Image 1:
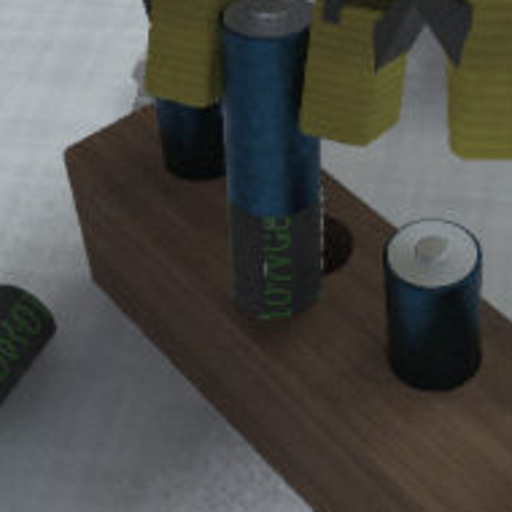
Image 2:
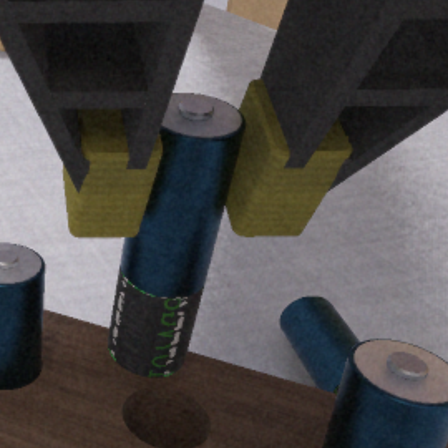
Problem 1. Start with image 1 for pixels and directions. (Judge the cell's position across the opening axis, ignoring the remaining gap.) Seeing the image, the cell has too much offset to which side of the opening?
The left
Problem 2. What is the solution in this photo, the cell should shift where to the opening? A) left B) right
B
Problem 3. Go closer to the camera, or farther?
Farther.
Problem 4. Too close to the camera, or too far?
Too close.
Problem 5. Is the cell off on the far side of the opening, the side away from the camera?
No
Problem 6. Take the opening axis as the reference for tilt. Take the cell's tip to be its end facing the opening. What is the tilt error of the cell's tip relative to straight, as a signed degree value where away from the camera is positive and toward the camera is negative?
-8°
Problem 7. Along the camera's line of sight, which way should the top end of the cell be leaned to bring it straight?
Toward the camera
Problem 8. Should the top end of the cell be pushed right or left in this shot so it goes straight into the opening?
Left.
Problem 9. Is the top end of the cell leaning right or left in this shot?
Right.
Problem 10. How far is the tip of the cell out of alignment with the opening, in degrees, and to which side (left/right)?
4 degrees, left
